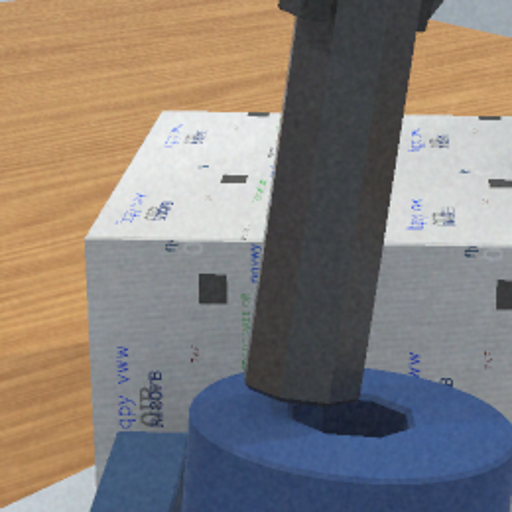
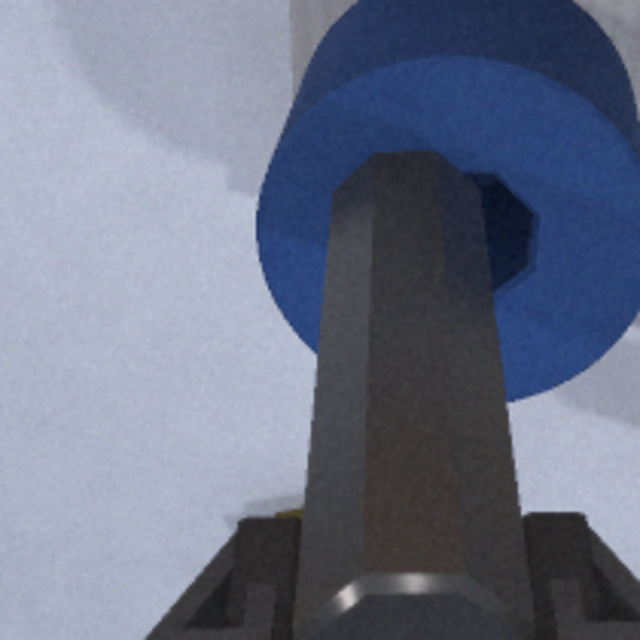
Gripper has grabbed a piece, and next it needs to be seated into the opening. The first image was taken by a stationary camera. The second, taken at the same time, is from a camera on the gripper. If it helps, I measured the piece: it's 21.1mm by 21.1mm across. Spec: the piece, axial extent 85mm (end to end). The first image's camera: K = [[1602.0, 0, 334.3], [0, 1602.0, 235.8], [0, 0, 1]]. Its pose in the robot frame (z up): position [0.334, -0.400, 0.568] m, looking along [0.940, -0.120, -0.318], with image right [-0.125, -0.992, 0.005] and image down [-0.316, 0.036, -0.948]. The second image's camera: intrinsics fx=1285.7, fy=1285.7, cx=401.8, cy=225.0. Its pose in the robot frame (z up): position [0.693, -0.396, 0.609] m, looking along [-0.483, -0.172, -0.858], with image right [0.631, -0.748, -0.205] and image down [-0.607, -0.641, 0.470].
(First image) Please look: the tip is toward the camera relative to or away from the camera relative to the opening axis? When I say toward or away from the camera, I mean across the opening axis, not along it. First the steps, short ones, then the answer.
The first image: tip at [300, 390], opening at [350, 413]
The second image: tip at [406, 213], opening at [459, 239]
Let g be the gap along the axis, d the offset away from the first image's camera, and s the offset to the right in the first image
s ≈ -9.7 mm
In the first image it looks 3.3 mm out along the axis: 0.94 g + 0.33 d + 0.01 s = 3.3
In the second image it looks -3.0 mm out along the axis: 0.49 g - 0.61 d + 0.62 s = -3.0
Solving: g = 4.2 mm, d = -1.6 mm
Answer: toward

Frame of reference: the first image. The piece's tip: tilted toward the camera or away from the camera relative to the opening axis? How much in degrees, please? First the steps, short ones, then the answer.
If it were straight, the piece would be seen about 71° from end-on
It's seen about 75° from end-on
Its tail end leans 75 - 71 = 4° away from the camera, so its tip points toward the camera
Answer: toward, 4 degrees

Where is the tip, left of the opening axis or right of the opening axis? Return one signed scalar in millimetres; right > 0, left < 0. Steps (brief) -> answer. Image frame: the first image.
Tip at [300, 390], opening at [350, 413]
Gap along the axis ≈ 4.1 mm
Pushed straight in, it lands at [298, 411]
Its miss has a component of 52.1 px left
Scale that way ≈ 5.4 px/mm
Offset = 52.1 / 5.4 = 9.6 mm
Answer: -9.6

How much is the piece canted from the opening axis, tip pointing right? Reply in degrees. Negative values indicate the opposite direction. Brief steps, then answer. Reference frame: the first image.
Tip at [300, 390]
50 mm back along its center line: [340, 122]
If it were straight, that would be at [324, 122]
The difference has a component of 15.5 px right
At about 5.62 px/mm, that's 15.5 / 5.62 = 2.8 mm
Its tail end leans asin(2.8 / 50) = 3° that way, so its tip points left
Answer: -3
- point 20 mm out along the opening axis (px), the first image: [360, 310]
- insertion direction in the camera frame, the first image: [-0.09, 0.97, 0.23]
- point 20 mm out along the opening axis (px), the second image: [452, 310]
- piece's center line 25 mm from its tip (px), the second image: [408, 305]
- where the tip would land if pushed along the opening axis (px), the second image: [408, 200]

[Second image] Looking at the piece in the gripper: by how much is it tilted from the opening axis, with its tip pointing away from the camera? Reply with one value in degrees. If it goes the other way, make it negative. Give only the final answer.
+1
